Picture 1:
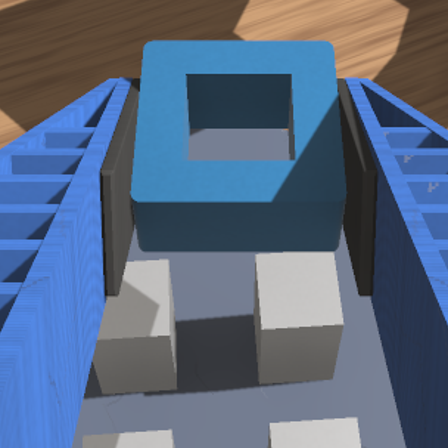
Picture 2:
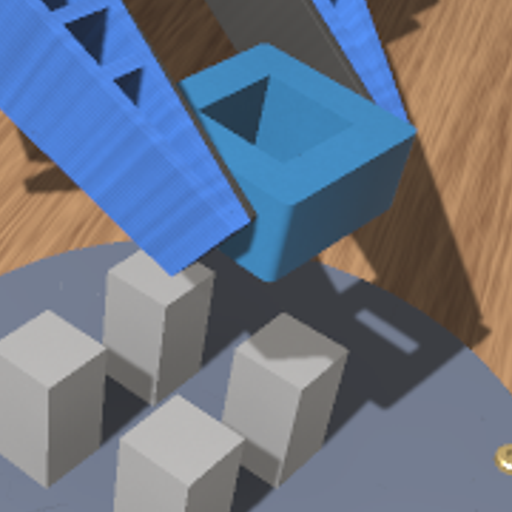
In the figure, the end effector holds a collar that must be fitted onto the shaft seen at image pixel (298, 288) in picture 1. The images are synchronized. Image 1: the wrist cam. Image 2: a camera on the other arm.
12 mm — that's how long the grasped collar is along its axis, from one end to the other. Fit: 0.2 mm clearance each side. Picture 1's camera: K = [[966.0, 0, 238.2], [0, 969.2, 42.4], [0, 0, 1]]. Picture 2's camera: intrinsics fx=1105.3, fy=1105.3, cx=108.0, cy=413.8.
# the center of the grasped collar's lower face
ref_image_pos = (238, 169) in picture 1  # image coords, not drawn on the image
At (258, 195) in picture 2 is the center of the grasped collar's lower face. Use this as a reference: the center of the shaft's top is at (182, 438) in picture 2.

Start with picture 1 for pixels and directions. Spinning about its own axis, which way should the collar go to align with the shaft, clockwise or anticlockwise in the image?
It should go anticlockwise.
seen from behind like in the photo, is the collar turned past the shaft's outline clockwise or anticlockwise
clockwise
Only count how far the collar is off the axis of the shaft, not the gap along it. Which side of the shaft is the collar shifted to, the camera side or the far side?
The camera side, 2 mm.
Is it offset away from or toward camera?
Toward
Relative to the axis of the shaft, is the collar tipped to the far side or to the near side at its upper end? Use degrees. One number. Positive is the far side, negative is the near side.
+3
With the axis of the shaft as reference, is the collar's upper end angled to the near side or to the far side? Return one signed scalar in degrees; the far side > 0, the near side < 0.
+3
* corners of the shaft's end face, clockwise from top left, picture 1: (255, 254), (333, 249), (343, 324), (261, 329)
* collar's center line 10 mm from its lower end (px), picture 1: (238, 126)
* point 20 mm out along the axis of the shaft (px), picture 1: (304, 232)
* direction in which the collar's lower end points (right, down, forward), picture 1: [0.00, 0.67, 0.74]
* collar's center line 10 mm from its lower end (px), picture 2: (272, 133)
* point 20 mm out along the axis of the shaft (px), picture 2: (196, 344)
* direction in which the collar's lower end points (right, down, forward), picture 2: [-0.09, 0.67, 0.74]
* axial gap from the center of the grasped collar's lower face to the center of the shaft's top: 41 mm
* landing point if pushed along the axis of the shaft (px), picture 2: (221, 403)
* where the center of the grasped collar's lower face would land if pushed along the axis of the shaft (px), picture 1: (238, 294)
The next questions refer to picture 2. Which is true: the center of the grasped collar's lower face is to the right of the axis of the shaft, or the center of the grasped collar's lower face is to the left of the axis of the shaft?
right
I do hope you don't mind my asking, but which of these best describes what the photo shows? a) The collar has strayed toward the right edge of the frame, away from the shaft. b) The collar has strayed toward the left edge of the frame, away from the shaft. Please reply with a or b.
a
